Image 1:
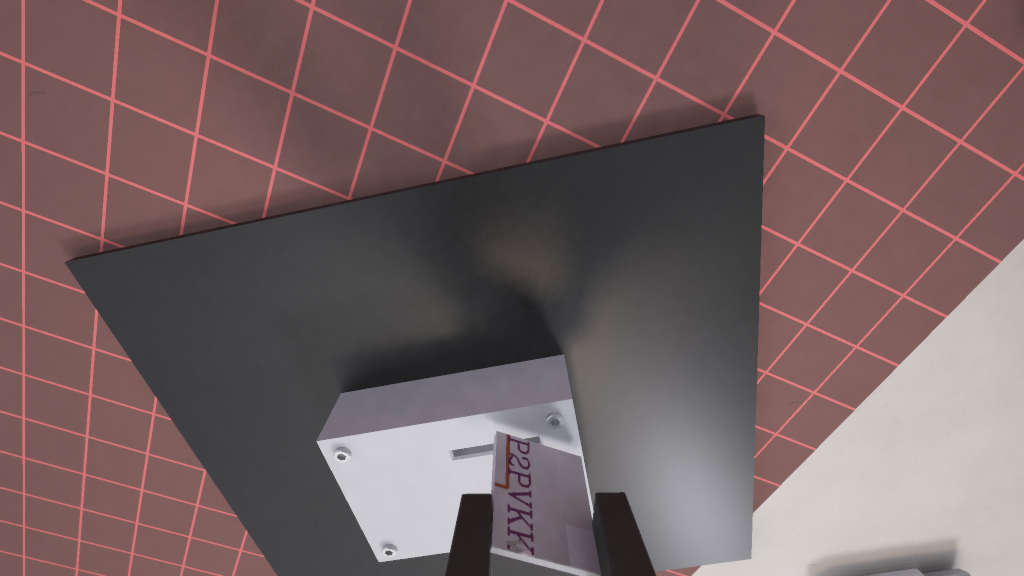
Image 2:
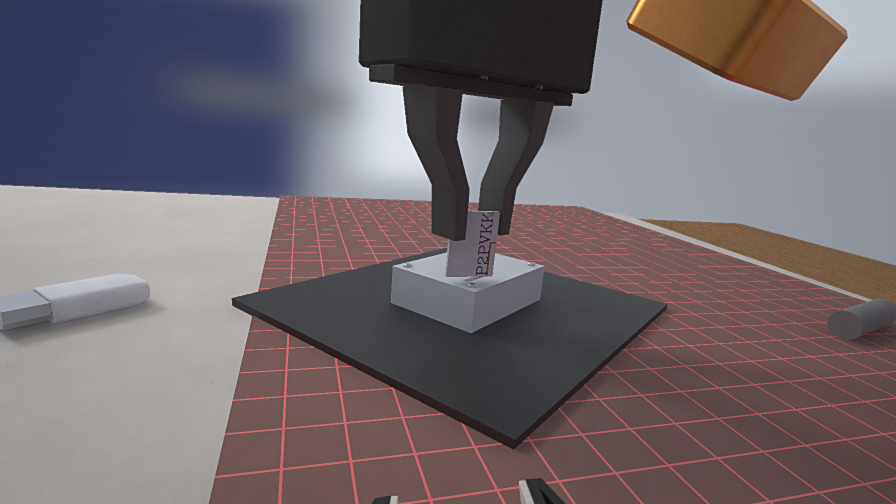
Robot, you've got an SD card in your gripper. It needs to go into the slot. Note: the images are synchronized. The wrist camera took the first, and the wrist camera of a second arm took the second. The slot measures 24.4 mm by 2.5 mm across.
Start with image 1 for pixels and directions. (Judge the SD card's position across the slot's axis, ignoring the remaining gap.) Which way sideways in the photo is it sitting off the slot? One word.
right
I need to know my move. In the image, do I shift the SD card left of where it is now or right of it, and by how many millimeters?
Left of it, 11.2 mm
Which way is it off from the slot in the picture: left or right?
Right
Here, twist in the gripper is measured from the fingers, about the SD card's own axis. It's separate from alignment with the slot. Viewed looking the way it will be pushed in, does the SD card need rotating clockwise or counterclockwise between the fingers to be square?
counterclockwise
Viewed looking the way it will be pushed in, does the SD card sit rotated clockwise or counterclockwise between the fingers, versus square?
clockwise
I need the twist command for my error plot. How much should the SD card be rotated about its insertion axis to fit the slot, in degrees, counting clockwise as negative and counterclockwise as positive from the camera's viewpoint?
33°
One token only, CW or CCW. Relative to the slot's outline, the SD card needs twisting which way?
CCW
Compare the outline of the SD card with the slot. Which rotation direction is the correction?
Counterclockwise
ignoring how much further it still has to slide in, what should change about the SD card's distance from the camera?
make it farther
